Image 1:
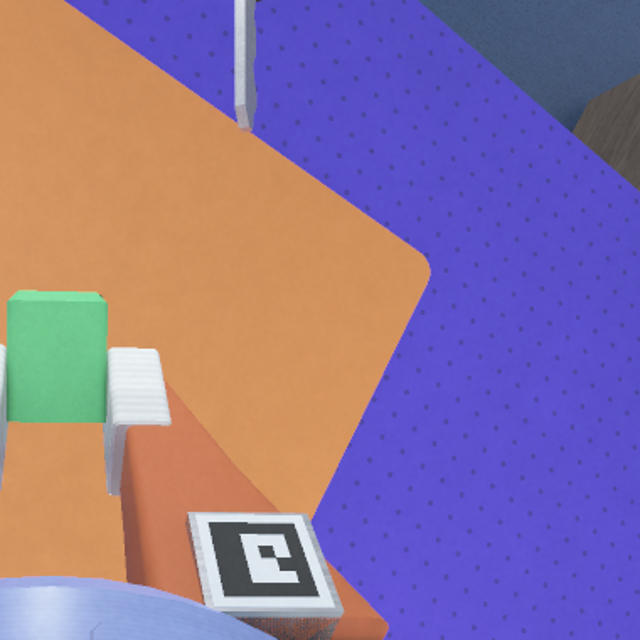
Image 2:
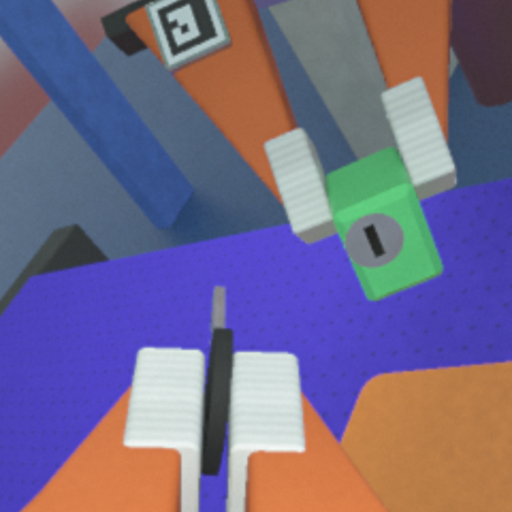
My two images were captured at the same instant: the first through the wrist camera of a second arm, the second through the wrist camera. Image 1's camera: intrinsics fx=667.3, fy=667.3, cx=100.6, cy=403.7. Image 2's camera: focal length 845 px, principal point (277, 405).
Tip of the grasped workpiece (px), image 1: (245, 129)
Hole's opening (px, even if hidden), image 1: (70, 296)
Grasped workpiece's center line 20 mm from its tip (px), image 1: (246, 17)
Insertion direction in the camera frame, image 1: [-0.01, 1.00, 0.02]
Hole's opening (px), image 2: (374, 241)
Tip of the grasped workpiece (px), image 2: (217, 296)
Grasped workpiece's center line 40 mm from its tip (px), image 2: (215, 415)
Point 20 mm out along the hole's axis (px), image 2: (386, 283)
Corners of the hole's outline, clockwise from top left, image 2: (362, 228), (373, 223), (385, 253), (375, 258)
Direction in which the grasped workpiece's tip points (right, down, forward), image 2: [-0.05, -0.58, 0.81]
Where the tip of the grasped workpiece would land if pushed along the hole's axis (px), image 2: (220, 233)
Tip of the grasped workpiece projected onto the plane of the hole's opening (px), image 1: (244, 287)

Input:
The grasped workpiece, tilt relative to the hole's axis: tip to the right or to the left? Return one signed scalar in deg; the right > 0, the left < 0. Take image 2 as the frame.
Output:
-1

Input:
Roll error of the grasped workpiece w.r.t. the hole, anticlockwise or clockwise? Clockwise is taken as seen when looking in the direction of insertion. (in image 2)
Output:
Clockwise

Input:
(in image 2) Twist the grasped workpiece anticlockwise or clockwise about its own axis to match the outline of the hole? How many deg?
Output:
Anticlockwise, 34°

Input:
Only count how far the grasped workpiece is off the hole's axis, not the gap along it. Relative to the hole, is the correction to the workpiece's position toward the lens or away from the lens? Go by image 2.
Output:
Away from the lens

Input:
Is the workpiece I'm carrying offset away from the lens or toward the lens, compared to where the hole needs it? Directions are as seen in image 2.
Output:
It's offset toward the lens.
